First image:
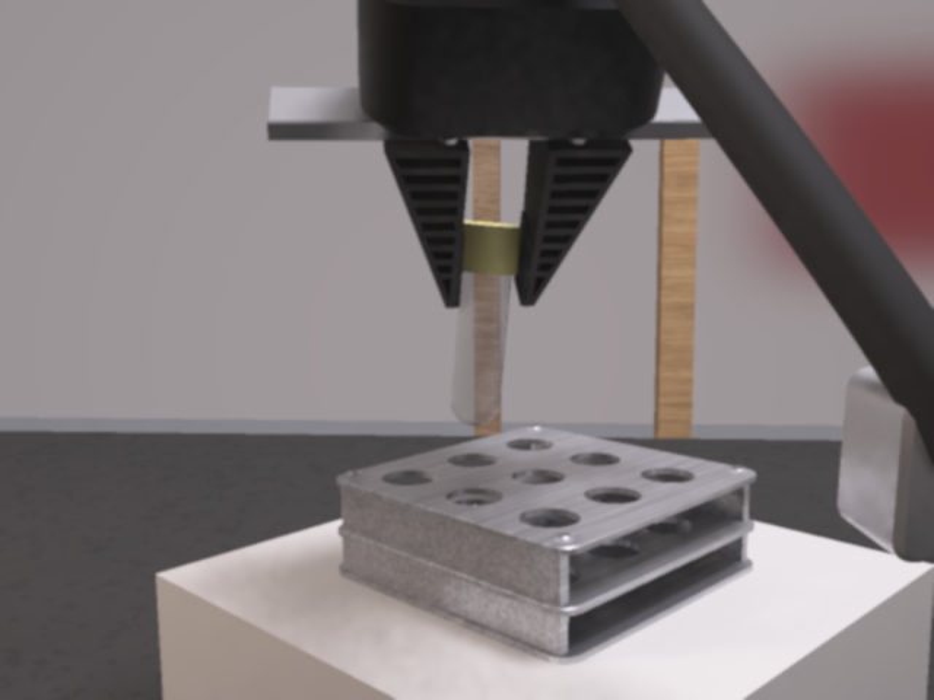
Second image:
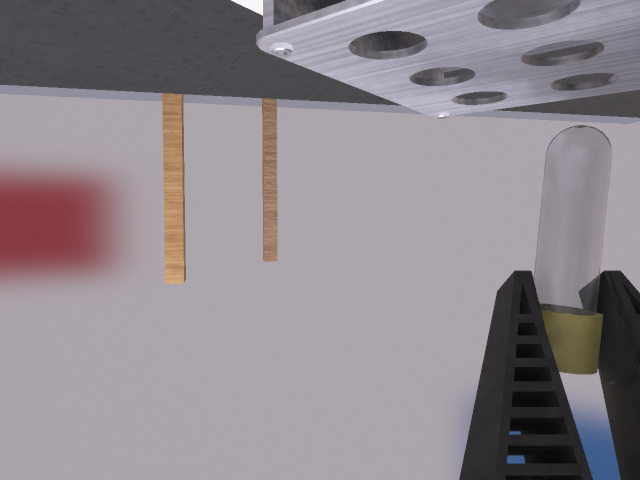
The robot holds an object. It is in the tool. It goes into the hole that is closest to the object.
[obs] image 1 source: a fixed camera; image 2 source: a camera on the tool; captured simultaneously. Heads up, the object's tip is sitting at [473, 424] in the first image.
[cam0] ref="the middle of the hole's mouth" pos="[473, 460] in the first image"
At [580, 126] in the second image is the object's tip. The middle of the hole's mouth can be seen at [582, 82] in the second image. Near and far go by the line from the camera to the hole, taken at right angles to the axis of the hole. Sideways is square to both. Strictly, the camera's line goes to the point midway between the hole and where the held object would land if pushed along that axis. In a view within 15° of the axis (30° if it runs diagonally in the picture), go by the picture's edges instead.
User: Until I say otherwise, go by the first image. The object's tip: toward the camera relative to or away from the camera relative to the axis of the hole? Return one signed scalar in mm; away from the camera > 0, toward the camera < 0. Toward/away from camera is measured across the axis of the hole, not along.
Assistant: 0.0

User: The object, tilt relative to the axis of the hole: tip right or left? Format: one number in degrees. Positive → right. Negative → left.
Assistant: -5
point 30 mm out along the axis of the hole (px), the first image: [472, 368]
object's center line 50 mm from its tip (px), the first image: [486, 269]
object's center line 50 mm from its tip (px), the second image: [562, 312]
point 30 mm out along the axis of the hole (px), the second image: [579, 195]
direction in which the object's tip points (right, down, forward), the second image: [0.09, -1.00, -0.02]
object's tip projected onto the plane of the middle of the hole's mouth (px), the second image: [582, 82]
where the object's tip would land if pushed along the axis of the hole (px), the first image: [473, 460]
